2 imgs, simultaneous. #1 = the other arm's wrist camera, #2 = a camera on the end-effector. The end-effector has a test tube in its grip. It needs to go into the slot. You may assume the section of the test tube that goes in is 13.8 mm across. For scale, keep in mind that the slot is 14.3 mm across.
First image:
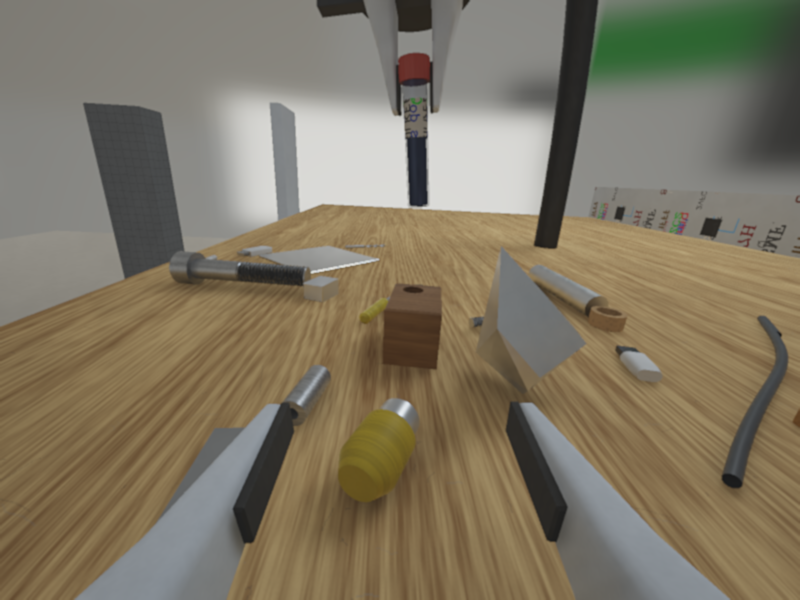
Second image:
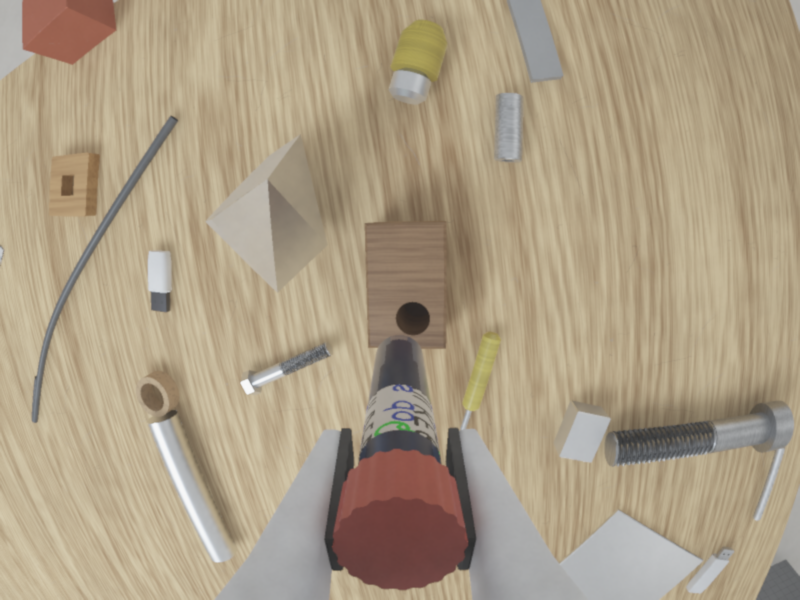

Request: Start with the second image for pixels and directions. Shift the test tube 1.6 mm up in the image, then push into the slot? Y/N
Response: No. That move goes the wrong way. Swing the test tube's rear end 6.0° left, pivoting on its tip. Shift the test tube 1.6 mm down in the image. Then slide it straight in.
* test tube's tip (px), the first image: (418, 206)
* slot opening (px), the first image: (413, 289)
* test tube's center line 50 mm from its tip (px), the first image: (415, 116)
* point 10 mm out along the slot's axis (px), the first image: (414, 275)
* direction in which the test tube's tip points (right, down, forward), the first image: [0.05, 0.94, 0.33]
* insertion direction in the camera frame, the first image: [-0.05, 0.94, 0.34]
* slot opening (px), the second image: (412, 318)
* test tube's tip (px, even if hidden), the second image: (399, 356)
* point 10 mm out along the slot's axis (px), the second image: (411, 324)
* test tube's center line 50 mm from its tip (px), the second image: (399, 442)
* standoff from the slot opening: 54.9 mm
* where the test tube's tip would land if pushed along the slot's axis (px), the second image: (413, 314)
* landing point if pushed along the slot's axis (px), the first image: (412, 290)

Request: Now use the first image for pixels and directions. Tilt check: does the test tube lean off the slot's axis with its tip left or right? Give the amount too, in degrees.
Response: right, 5.9°
